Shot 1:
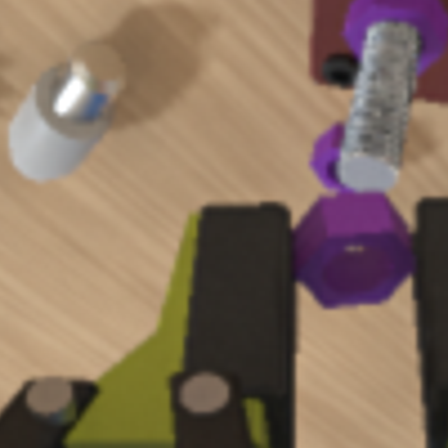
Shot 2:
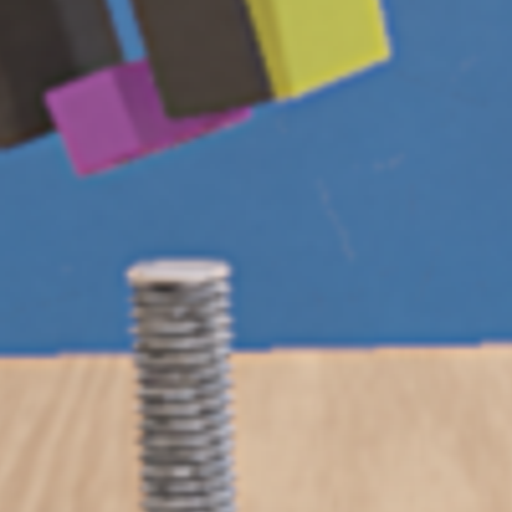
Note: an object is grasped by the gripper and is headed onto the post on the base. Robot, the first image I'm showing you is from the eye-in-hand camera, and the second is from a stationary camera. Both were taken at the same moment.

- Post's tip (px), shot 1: [367, 175]
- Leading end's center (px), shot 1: [347, 228]
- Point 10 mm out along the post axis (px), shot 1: [354, 238]
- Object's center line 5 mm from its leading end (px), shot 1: [355, 259]
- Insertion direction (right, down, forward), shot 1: [0.16, -0.76, 0.62]
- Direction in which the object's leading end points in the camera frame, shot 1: [-0.18, -0.69, 0.70]
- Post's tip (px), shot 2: [178, 267]
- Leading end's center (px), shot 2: [166, 146]
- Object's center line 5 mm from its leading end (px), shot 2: [142, 86]
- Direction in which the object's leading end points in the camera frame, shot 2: [0.34, 0.93, 0.14]
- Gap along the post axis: 9.8 mm
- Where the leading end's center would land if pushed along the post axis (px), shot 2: [172, 270]
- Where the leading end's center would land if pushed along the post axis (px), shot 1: [361, 166]
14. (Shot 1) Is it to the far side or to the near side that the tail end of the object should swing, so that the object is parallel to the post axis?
Far side
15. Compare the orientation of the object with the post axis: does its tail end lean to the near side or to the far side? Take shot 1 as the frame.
Near side
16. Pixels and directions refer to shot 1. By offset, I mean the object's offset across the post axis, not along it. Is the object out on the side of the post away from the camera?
No
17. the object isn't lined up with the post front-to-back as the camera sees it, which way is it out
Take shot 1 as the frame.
forward, toward the camera
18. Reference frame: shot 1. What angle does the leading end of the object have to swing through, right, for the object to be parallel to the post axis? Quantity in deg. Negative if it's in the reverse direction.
18.4
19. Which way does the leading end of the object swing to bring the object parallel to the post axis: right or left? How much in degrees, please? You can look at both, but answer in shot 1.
Right, 18.4°
